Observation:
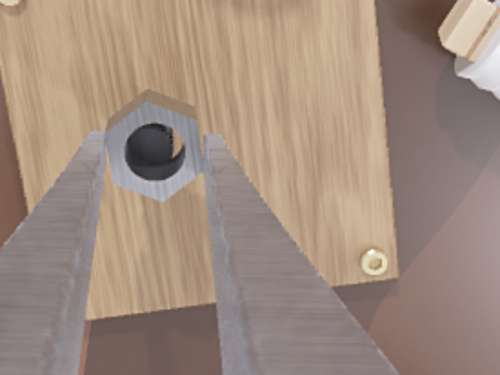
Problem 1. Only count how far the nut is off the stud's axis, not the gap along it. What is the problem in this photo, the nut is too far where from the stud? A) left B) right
B
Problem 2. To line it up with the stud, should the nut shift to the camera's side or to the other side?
the other side
